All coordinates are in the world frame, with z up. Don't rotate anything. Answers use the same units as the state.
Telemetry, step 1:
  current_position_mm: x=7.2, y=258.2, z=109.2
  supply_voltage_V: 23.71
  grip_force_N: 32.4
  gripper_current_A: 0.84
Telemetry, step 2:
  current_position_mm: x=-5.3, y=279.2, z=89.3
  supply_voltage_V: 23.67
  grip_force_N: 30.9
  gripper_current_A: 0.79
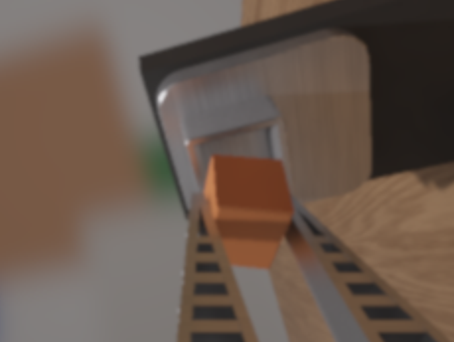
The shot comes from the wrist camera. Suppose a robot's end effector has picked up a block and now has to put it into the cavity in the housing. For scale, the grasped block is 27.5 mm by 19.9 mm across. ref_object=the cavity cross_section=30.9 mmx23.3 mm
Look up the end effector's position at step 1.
x=7.2, y=258.2, z=109.2

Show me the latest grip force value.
30.9 N
